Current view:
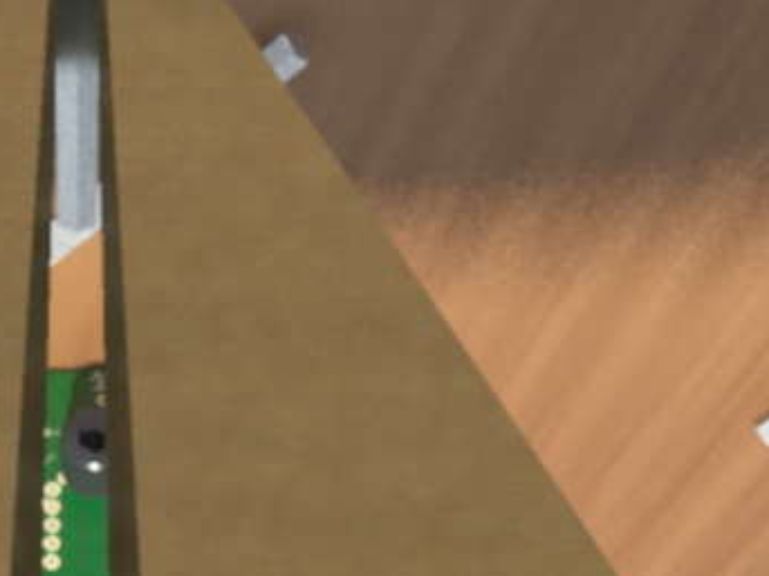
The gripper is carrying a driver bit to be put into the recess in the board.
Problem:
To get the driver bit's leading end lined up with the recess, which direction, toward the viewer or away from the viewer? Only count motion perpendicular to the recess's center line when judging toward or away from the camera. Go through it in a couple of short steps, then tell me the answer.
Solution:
Tip at (76, 219), recess at (96, 435)
Gap along the axis ≈ 42.1 mm
Pushed straight in, it lands at (75, 459)
Its miss has a component of 24.2 px toward the viewer
Scale that way ≈ 7.46 px/mm
Offset = 24.2 / 7.46 = 3.2 mm
So: away
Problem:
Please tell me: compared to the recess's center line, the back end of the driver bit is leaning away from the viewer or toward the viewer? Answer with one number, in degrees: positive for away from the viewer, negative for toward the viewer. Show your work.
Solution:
If it were straight, the driver bit would be seen about 40° from end-on
It's seen about 46° from end-on
Its back end leans 46 - 40 = 6° away from the viewer, so its tip points toward the viewer
So: 6
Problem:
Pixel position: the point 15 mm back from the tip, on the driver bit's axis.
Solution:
(77, 102)
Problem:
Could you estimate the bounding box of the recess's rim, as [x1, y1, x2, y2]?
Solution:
[77, 417, 115, 452]
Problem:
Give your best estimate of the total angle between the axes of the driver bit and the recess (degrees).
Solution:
6
